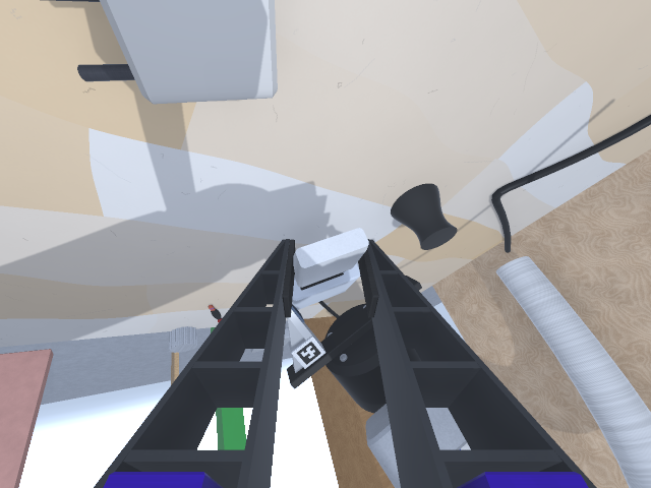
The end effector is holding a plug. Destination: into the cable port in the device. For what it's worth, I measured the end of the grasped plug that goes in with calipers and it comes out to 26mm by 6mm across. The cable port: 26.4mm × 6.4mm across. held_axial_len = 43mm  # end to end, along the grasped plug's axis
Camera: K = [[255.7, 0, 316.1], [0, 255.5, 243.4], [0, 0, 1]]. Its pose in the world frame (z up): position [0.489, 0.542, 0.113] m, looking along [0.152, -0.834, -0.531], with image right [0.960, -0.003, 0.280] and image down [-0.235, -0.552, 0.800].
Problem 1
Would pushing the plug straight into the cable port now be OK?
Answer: Yes. It's lined up and straight, so push it straight in.

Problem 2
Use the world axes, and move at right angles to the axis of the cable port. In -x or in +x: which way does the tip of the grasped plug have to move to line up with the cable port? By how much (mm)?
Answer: 0.0 mm

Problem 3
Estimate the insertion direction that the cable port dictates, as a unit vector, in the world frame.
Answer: [-0.02, -0.97, -0.23]

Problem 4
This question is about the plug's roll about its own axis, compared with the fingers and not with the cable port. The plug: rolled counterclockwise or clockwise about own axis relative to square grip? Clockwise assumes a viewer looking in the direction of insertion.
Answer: counterclockwise

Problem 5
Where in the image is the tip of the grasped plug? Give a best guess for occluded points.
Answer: [322, 274]

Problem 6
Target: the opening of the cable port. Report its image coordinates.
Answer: [320, 277]

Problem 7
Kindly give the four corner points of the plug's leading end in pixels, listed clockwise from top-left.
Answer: [297, 277], [341, 261], [346, 271], [301, 287]

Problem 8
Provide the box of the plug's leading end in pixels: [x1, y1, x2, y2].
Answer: [297, 261, 346, 287]

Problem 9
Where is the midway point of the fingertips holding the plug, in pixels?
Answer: [327, 249]

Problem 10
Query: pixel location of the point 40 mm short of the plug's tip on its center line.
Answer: [332, 249]

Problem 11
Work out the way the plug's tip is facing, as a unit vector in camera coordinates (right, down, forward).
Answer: [-0.08, 0.36, 0.93]

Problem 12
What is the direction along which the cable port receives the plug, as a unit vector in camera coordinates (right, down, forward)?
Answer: [-0.08, 0.36, 0.93]

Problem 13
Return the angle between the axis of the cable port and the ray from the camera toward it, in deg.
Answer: 14.7°

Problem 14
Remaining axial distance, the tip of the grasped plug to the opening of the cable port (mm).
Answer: Hard to tell when looking along the axis: probably 0 to 15 mm. A look from the side would help.

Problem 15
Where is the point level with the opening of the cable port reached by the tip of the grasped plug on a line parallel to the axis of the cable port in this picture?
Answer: [321, 277]
